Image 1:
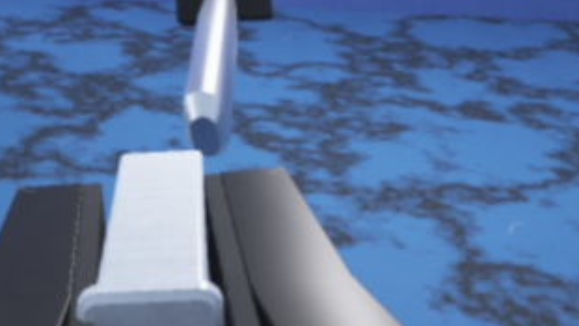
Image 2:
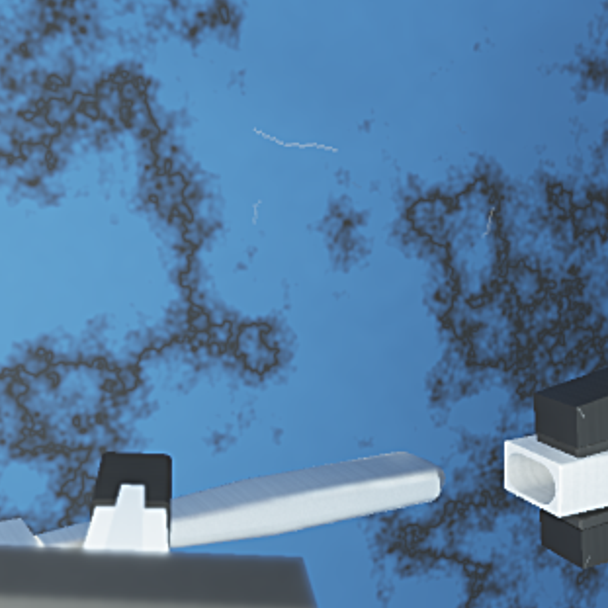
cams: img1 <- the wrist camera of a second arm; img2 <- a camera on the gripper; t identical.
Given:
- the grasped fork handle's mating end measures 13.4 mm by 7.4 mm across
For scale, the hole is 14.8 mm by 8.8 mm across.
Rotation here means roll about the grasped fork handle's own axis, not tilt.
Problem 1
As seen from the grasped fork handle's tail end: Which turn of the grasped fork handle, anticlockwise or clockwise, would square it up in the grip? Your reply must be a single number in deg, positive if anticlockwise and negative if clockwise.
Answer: 3
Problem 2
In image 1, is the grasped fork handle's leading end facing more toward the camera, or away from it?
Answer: toward
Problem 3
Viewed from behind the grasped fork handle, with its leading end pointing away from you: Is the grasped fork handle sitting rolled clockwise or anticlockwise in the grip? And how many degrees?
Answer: clockwise, 3°
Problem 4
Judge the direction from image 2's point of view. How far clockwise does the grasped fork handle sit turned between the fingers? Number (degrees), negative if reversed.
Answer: 3
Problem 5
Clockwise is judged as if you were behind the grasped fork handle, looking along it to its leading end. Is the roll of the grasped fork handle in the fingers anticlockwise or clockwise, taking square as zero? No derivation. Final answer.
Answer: clockwise
